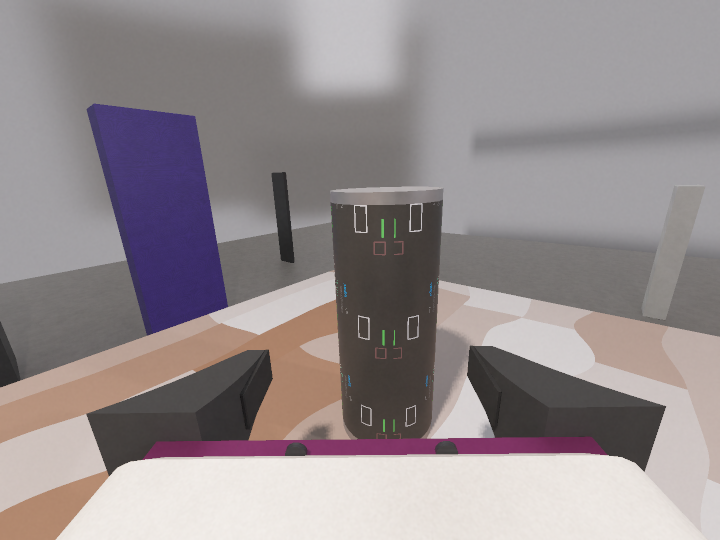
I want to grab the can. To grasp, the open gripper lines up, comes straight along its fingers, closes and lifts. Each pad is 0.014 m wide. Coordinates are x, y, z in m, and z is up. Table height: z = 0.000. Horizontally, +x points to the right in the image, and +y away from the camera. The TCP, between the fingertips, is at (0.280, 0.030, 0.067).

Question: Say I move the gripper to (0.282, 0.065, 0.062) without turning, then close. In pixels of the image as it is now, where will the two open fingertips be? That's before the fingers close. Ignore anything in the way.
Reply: (294, 332) and (448, 329)

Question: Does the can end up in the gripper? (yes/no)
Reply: yes

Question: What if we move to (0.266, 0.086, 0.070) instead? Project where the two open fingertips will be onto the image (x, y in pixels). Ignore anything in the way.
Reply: (274, 303) and (412, 300)

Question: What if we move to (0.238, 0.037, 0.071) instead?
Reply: (179, 348) and (365, 345)
